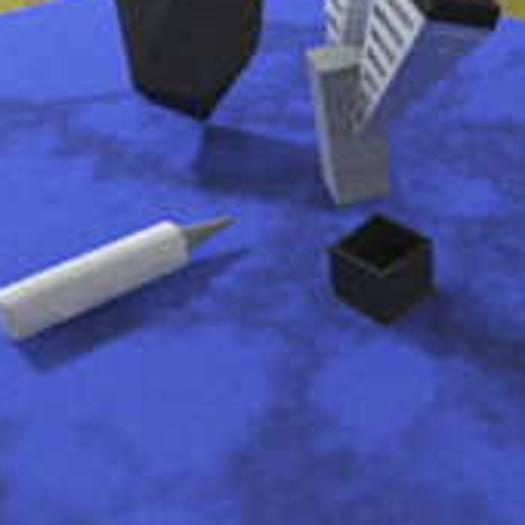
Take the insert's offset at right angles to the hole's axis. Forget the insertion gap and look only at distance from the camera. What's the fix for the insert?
Move it toward the camera.
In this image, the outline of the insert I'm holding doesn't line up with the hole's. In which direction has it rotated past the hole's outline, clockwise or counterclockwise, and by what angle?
Clockwise, 30°.
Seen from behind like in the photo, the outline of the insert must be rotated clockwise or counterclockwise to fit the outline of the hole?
counterclockwise
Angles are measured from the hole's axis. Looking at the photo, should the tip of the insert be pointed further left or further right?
It should be pointed further left.
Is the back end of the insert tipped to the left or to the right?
left
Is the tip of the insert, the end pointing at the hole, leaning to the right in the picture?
Yes
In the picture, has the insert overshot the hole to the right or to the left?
It has overshot to the left.
